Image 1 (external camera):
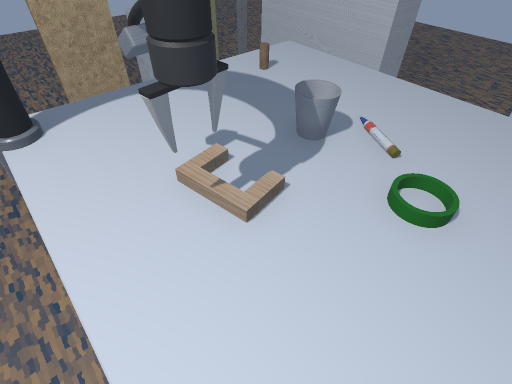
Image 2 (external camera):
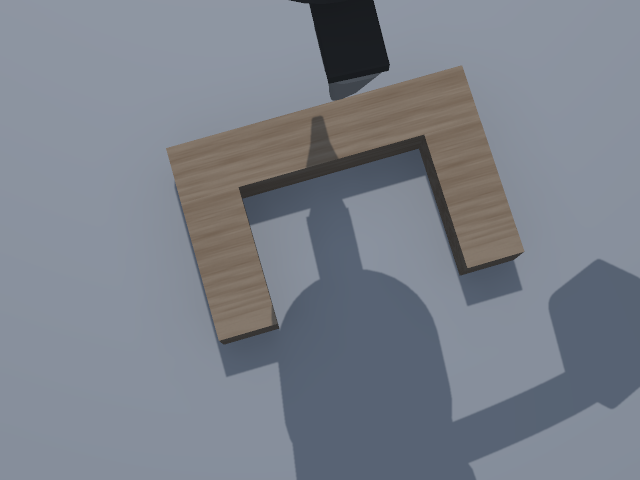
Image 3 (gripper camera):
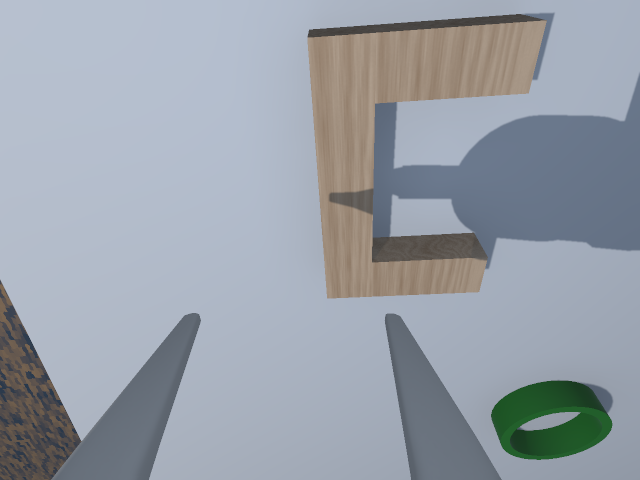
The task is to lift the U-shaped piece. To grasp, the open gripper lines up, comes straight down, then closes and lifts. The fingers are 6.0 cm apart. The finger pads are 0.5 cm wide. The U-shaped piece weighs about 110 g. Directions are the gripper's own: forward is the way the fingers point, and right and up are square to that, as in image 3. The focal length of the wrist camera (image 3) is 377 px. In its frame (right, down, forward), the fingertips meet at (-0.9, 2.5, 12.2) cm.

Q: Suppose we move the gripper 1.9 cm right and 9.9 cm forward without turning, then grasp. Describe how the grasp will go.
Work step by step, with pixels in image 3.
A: Open fingertips: (283, 179) and (395, 179)
Their height above the table: 1.0 cm
Way in: clear.
The fingers overlap it by 1.4 cm from their tips.
Width at the pads: 2.7 cm
Once gripped, the pads press on it head-on.
Weight: about 110 g
Center of mass: (386, 181), 2.5 cm horizontally from the middle of where it's gripped
The pads can hold that.
Answer: It's held firmly, and lifts cleanly.

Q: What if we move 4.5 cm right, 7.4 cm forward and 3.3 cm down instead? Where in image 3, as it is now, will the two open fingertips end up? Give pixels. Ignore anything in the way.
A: (332, 256) and (444, 256)
